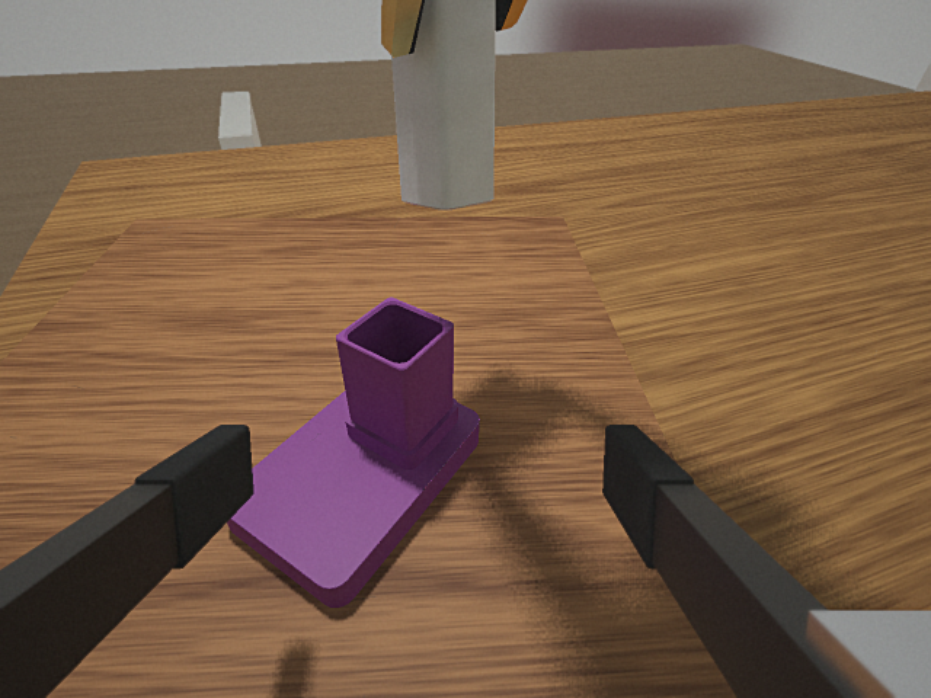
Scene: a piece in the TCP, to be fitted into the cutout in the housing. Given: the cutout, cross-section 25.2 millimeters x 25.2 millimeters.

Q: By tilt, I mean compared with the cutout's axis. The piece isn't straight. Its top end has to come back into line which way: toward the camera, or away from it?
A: toward

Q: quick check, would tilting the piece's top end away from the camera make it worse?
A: yes

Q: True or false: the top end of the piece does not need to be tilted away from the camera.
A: True

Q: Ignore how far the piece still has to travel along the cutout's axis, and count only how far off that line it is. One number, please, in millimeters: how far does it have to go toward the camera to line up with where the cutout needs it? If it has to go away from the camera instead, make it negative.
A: +32.2 mm

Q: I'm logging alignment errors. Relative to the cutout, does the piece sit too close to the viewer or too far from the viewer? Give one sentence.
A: It sits too far from the viewer.

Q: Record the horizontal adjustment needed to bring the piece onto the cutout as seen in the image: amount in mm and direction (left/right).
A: 19.4 mm left

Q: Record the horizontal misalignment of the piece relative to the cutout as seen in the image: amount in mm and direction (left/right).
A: 19.4 mm right

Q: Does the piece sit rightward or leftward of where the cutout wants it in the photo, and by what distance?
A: Rightward, 19.4 mm
